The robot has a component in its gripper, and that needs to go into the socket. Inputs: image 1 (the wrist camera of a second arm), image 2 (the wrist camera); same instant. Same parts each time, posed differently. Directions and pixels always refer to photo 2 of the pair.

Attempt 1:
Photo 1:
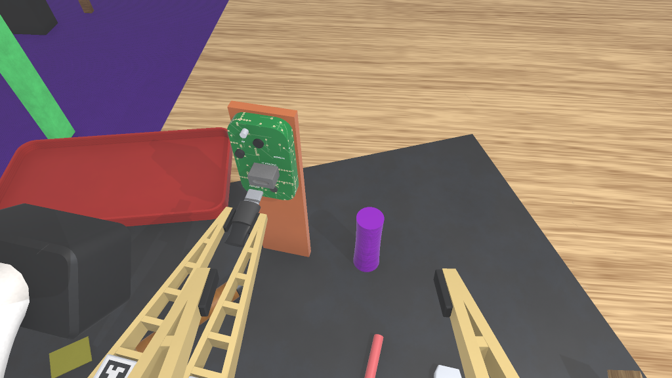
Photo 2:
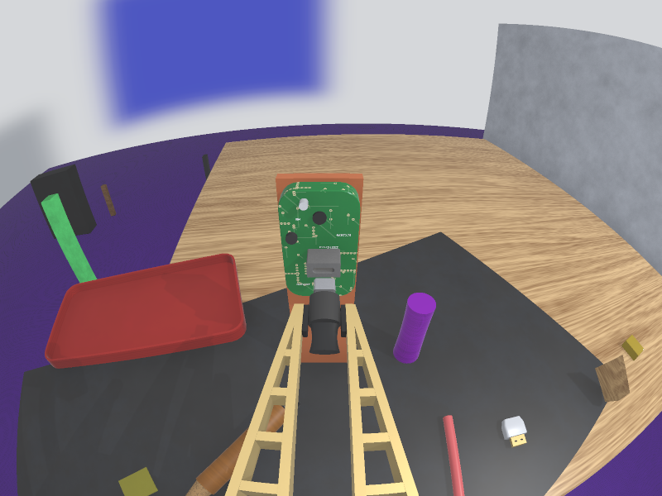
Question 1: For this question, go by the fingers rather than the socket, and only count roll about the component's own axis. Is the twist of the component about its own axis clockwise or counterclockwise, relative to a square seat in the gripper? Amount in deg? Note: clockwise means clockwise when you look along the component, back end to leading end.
Clockwise, 1 deg

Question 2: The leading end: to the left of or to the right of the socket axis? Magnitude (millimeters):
Right, 0.7 mm

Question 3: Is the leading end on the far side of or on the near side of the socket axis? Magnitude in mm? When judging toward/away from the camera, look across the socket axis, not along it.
Near side, 2.6 mm

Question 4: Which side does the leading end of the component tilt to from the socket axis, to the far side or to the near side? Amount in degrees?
Near side, 5 deg

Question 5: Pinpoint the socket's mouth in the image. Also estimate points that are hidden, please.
(323, 270)

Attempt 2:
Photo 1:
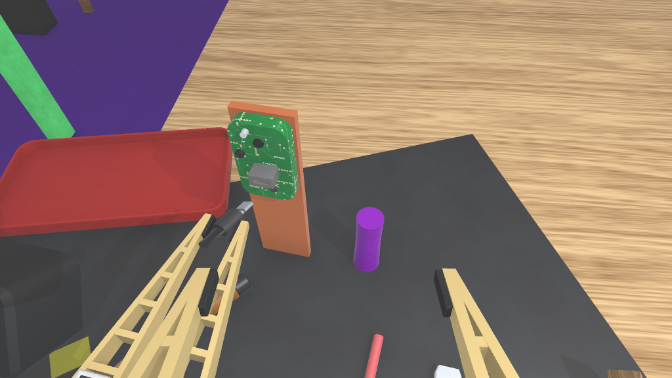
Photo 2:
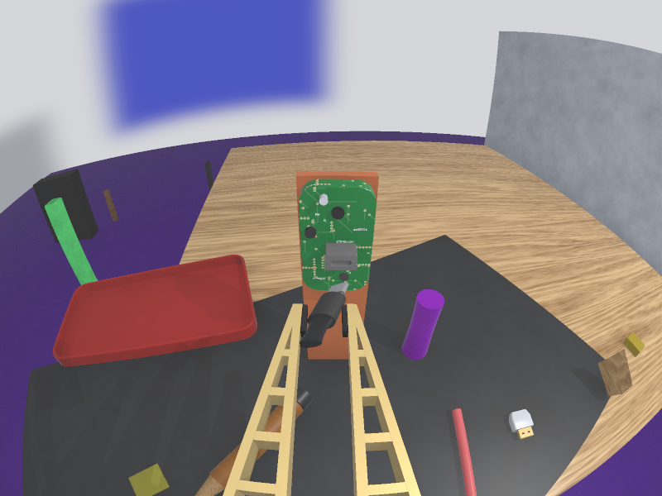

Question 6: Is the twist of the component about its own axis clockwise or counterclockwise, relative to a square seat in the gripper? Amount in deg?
Counterclockwise, 31 deg

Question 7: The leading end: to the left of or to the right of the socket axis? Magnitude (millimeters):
Left, 1.2 mm

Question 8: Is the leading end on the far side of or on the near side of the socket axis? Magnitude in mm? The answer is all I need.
Near side, 1.1 mm

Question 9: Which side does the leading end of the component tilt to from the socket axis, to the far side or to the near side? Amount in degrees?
Far side, 5 deg

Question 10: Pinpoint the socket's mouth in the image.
(341, 263)
